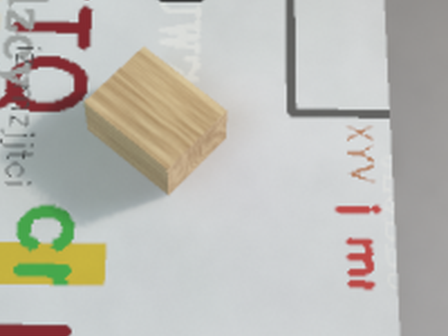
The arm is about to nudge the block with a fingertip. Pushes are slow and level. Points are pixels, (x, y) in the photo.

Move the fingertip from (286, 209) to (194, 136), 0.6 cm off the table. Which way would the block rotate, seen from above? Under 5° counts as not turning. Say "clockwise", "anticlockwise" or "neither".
anticlockwise
